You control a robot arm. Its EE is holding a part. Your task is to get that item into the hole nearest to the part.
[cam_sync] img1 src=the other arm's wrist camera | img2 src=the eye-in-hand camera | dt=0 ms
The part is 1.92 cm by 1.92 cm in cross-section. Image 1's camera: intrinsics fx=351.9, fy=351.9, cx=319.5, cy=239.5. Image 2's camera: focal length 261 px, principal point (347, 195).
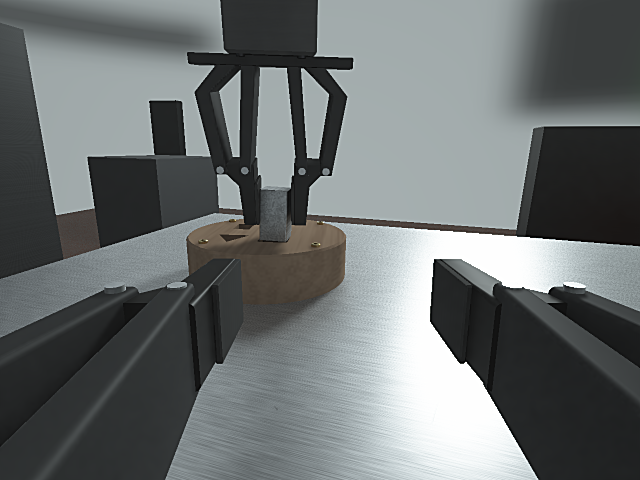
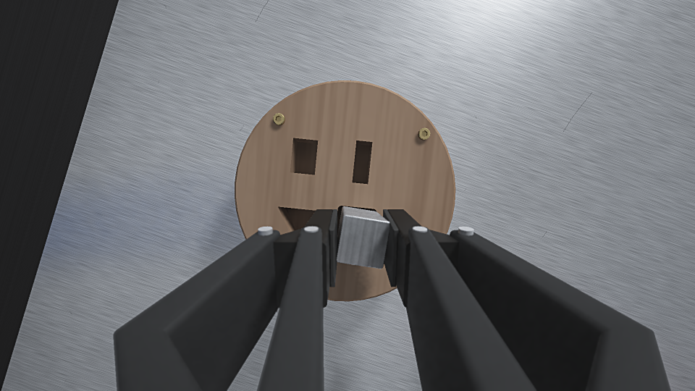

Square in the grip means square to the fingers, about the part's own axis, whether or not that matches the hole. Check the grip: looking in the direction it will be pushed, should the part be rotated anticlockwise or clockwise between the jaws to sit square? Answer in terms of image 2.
It should be rotated anticlockwise between the jaws.
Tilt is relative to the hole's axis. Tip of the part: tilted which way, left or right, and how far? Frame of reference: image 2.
2° to the left
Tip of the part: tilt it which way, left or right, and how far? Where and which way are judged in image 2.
2° to the right
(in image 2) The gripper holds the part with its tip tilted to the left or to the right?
The tip is tilted to the left.
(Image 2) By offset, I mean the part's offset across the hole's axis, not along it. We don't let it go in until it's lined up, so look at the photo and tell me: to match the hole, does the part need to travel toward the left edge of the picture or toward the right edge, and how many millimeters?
Toward the left edge, 0.8 mm
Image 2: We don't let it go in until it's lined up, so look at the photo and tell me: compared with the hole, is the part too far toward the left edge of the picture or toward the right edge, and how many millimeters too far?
Toward the right edge, 0.8 mm
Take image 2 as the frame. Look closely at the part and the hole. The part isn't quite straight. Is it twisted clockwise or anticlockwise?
clockwise
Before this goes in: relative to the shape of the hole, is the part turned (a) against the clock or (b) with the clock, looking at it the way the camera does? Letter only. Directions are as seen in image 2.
b
